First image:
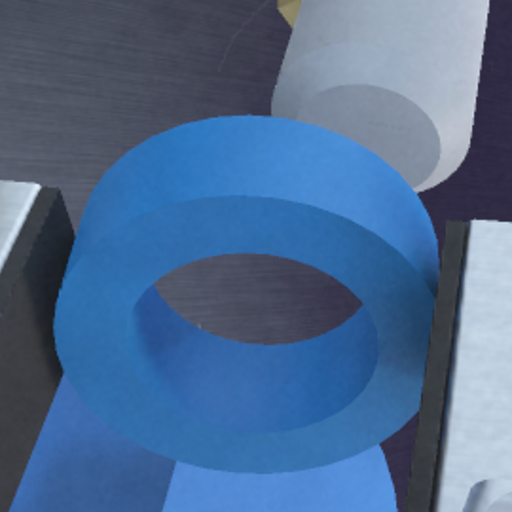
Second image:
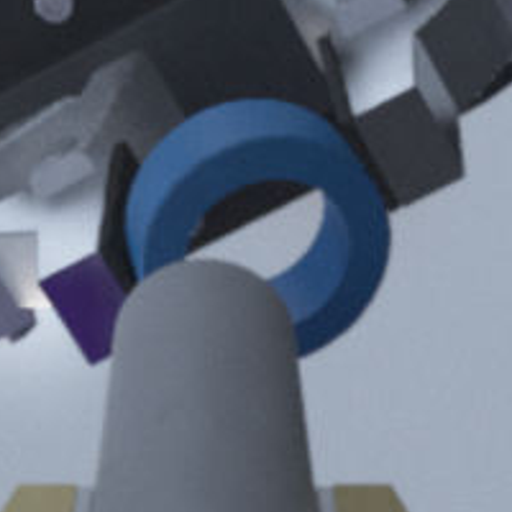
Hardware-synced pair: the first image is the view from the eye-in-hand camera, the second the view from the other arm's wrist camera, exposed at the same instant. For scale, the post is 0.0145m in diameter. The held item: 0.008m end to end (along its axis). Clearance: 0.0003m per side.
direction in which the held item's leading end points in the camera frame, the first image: [-0.10, -0.66, 0.74]
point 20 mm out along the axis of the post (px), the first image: (319, 362)
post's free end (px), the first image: (367, 142)
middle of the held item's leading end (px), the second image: (268, 256)
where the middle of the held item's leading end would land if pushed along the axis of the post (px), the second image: (274, 316)
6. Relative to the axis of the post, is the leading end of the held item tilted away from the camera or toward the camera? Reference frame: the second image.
away
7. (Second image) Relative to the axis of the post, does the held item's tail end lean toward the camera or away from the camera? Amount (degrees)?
toward, 3 degrees
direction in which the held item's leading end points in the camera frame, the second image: [0.20, 0.27, -0.94]
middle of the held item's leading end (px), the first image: (263, 262)
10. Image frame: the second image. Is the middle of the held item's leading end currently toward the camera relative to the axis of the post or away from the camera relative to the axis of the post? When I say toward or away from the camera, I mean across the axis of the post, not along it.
toward
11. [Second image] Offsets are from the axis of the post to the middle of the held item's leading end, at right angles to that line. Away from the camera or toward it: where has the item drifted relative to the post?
Toward it
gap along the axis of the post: 10.6 mm
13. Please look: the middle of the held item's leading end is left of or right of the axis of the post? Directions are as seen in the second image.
right
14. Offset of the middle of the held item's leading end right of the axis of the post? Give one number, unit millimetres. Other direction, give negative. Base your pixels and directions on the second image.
5.7
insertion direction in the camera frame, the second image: [0.00, 0.23, -0.97]
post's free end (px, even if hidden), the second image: (204, 328)
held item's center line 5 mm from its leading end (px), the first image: (258, 312)
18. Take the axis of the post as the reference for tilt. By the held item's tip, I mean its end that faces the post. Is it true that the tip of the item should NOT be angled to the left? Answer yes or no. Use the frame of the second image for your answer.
no
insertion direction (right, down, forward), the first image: [0.06, -0.75, 0.66]
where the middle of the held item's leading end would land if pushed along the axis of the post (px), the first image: (293, 155)
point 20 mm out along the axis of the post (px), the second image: (204, 221)
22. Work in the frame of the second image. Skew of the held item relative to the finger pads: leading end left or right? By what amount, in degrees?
right, 9 degrees
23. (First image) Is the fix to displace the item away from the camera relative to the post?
No
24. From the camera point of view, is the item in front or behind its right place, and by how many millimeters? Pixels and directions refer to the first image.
Behind, 3.1 mm
